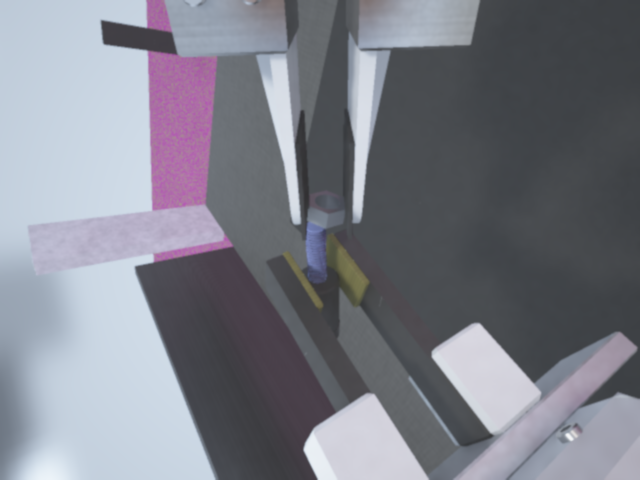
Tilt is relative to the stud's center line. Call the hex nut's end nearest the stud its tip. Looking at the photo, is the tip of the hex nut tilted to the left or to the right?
To the left.

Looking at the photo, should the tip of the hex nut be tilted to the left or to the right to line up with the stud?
To the right.

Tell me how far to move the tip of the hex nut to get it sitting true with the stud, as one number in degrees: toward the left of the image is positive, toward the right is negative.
-9.0°

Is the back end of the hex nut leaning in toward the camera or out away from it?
toward

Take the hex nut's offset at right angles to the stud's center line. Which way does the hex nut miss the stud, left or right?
right
